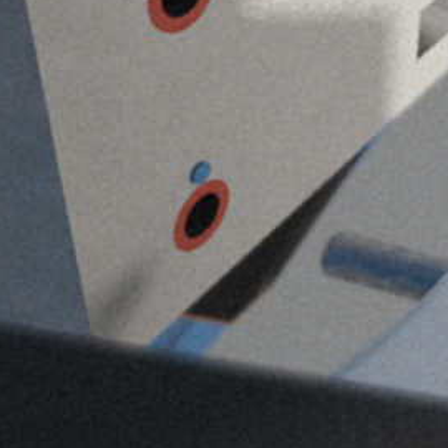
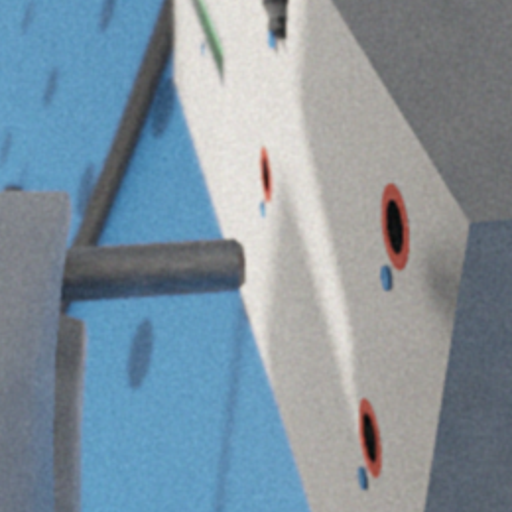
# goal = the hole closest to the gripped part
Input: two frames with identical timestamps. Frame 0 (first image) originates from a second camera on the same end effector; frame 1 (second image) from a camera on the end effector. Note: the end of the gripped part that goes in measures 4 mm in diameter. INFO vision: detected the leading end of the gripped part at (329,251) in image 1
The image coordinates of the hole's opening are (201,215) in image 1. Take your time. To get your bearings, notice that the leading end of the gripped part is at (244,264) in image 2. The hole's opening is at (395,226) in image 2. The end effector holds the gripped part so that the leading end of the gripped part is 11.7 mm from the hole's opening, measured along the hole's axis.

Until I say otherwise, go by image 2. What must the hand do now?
Tilt the gripped part's back end 2° toward the bottom of the picture and 5° to the near side, pivoting on its tip. Shift the gripped part 2 mm toward the top of the picture and 1 mm to the near side. Then push it straight in.
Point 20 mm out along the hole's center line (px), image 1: (422,298)
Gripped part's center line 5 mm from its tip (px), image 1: (387,267)
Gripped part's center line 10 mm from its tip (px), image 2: (109,272)
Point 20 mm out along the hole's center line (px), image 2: (132,253)
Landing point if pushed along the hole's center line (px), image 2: (394,248)
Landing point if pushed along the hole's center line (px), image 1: (198,201)
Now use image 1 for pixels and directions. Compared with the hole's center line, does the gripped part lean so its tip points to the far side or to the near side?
Near side
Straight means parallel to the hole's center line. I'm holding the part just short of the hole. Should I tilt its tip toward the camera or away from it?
Away from the camera.
